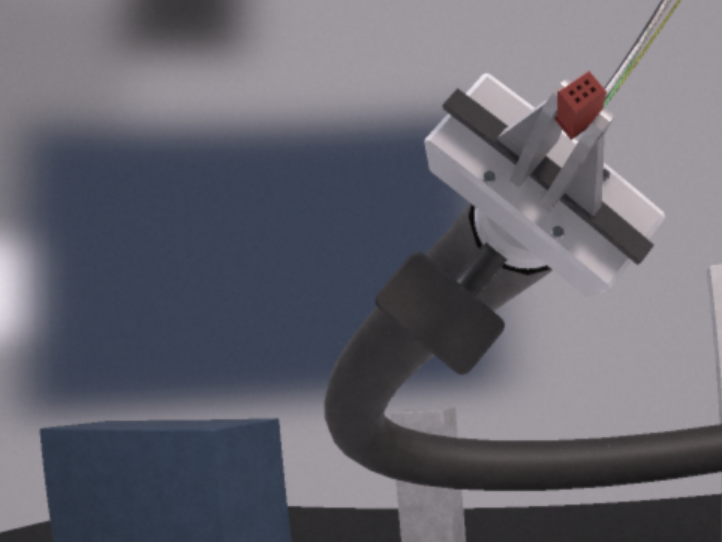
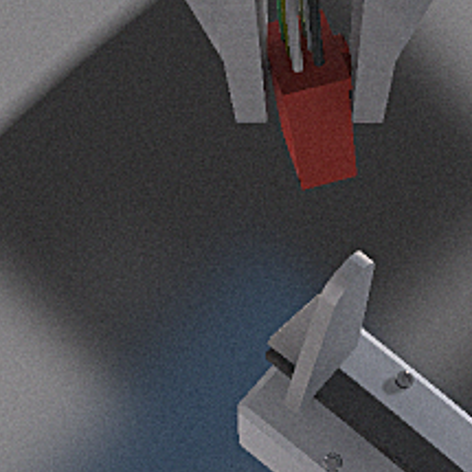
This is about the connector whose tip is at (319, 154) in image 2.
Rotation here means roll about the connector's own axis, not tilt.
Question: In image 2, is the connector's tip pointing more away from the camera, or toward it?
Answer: away
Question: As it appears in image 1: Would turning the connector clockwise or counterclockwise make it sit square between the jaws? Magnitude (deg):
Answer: 15° counterclockwise
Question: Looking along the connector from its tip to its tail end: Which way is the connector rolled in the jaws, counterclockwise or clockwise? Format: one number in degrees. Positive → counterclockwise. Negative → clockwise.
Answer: -15
